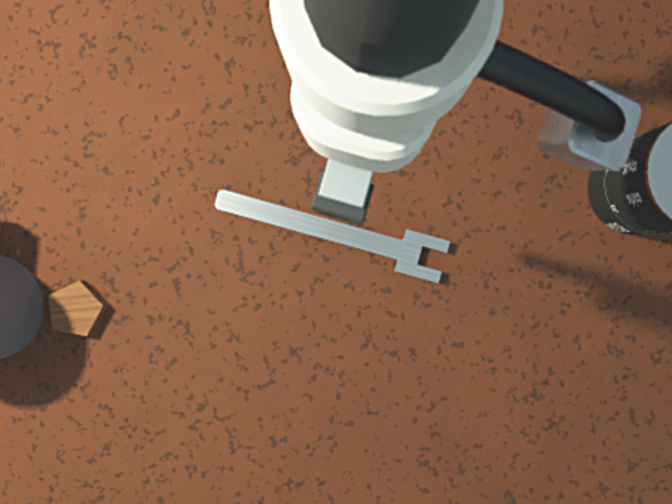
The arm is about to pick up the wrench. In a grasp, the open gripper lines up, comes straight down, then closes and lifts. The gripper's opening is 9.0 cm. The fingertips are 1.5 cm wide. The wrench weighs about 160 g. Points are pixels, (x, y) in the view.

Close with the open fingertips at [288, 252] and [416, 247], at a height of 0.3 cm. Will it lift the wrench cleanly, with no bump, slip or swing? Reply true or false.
false
